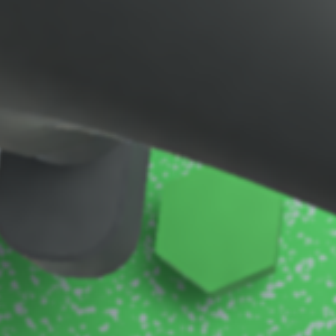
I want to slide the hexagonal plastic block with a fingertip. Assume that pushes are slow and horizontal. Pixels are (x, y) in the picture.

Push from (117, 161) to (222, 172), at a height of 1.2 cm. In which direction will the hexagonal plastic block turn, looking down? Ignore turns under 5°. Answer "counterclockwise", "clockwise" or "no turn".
clockwise

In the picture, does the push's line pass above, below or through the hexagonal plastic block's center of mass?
Above it

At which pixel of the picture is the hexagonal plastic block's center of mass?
(220, 228)
